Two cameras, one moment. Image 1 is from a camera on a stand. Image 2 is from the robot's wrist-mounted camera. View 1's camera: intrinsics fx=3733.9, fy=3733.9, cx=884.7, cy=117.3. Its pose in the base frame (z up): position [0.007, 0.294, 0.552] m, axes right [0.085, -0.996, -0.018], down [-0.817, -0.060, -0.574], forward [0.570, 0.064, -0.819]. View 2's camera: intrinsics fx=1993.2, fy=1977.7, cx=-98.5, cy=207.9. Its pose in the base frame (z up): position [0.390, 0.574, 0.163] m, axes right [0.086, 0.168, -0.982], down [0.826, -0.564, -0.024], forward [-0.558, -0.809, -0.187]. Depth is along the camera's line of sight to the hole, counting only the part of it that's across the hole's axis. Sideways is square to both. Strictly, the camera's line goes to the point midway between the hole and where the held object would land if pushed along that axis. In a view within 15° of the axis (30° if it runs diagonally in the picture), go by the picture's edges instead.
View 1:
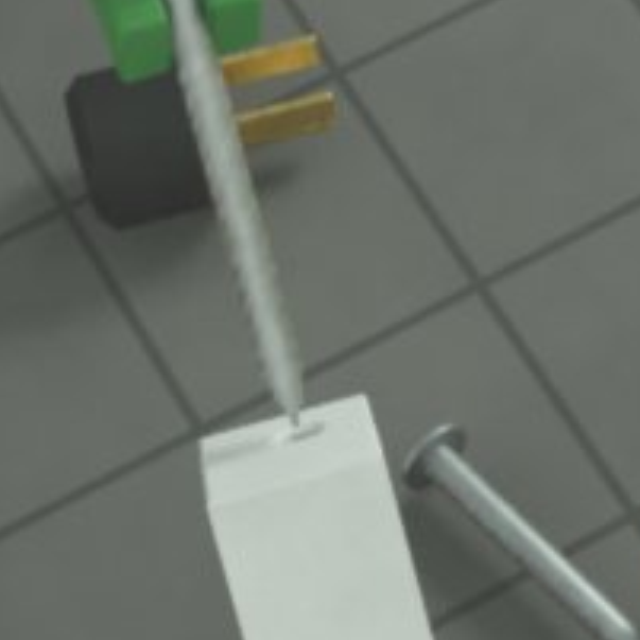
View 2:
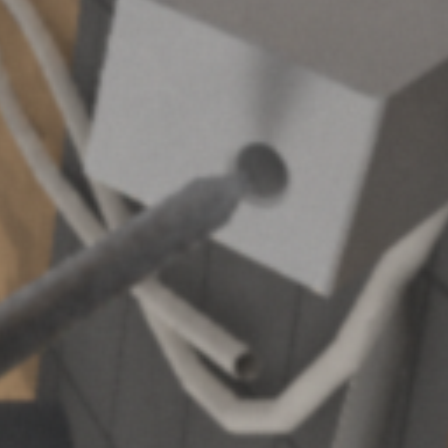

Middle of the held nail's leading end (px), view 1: x=296, y=426
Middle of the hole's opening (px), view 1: x=299, y=433
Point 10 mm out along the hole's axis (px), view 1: x=281, y=368
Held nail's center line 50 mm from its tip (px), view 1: x=206, y=98
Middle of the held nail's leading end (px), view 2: x=251, y=175
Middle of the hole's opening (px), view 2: x=258, y=173
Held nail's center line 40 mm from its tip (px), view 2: x=32, y=318
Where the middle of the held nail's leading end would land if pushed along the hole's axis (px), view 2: x=256, y=171
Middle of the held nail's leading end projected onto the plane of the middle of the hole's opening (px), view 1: x=298, y=433
